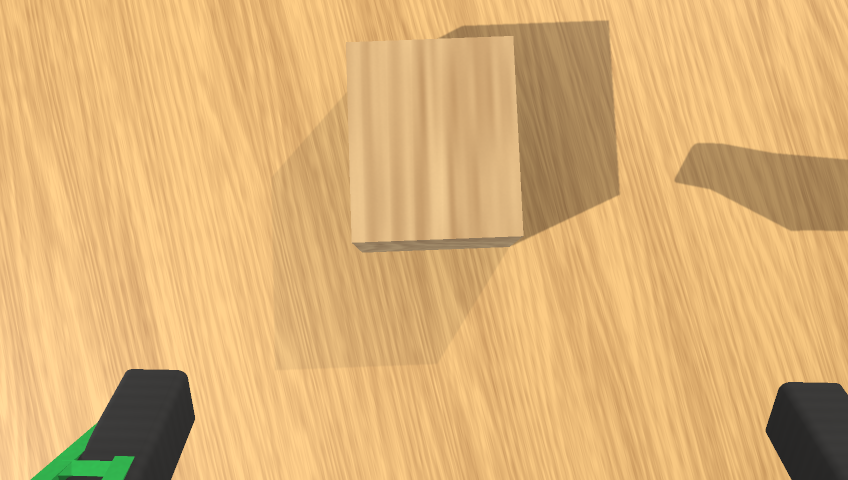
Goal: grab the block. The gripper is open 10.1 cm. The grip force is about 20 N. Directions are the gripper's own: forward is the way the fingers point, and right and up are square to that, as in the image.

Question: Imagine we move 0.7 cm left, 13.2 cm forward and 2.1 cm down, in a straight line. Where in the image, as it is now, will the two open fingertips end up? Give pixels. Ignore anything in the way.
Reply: [289, 182] and [584, 188]

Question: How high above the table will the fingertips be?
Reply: 1.9 cm

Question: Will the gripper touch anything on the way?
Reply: No.

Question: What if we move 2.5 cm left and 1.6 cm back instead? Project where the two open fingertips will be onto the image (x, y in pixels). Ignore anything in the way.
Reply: [3, 458] and [649, 471]

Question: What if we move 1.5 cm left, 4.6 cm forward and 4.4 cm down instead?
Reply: [209, 406] and [600, 413]

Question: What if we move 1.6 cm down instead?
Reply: [204, 462] and [749, 473]
